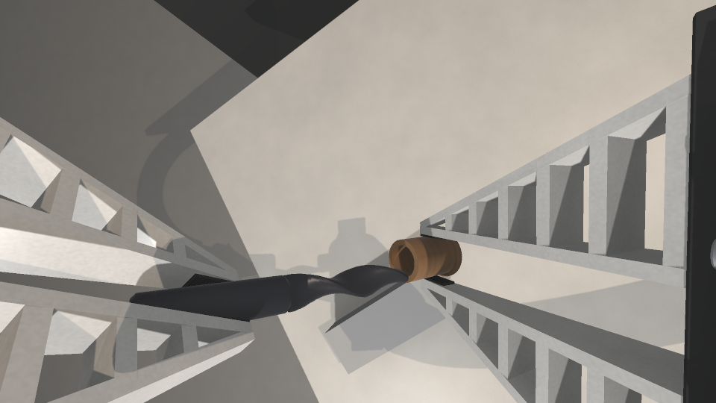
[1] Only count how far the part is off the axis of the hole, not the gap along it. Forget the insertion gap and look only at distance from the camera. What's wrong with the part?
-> Too far from the camera.
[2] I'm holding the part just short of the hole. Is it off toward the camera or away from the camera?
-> It's off away from the camera.
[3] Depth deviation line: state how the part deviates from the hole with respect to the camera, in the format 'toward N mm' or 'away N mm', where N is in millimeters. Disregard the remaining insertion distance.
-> away 1.9 mm
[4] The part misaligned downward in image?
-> Yes
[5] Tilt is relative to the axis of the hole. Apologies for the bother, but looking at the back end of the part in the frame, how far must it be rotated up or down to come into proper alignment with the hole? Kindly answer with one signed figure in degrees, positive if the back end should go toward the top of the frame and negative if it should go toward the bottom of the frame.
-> -3°
